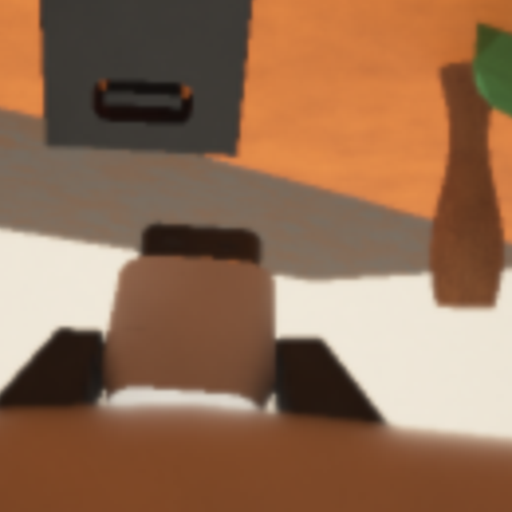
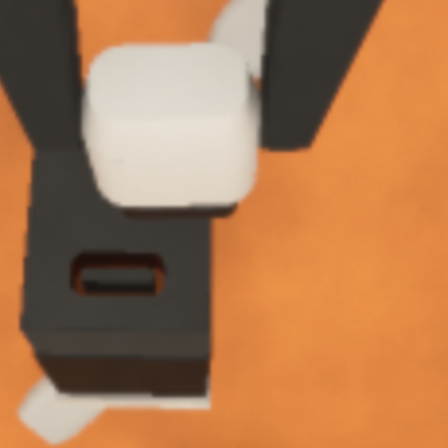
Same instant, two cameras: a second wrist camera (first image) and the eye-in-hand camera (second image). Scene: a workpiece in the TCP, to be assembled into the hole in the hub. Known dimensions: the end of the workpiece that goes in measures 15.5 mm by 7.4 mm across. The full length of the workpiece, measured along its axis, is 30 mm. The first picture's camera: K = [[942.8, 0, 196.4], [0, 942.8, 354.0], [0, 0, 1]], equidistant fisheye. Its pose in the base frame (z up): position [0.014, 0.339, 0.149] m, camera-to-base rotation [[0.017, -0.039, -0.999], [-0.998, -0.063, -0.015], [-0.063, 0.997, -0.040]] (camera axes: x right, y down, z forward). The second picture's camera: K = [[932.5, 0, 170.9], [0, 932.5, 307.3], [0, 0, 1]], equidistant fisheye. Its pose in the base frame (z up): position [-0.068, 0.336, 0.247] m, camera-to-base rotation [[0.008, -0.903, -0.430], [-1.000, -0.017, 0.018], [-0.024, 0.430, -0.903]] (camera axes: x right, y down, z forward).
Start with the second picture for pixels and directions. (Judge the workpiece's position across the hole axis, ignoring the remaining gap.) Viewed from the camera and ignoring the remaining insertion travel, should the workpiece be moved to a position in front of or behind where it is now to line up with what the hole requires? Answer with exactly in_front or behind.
behind

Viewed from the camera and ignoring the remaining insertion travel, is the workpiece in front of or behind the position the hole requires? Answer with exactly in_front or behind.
in_front

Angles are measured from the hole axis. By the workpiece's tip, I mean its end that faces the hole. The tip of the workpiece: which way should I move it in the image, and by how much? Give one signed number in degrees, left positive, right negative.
2°
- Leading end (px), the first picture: (201, 247)
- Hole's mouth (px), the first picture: (142, 102)
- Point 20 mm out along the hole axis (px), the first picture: (131, 173)
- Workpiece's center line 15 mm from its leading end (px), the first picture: (193, 326)
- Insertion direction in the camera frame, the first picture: [0.04, -0.72, 0.69]
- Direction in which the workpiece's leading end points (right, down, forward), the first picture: [0.07, -0.71, 0.70]
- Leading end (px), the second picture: (178, 193)
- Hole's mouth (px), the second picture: (117, 274)
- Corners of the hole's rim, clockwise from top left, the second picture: (71, 251), (165, 252), (164, 297), (69, 295)
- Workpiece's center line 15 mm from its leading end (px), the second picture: (173, 143)
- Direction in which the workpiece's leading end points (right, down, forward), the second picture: [0.05, 0.28, 0.96]
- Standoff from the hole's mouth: 35 mm
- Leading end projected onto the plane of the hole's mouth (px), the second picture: (179, 275)
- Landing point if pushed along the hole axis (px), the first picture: (208, 107)
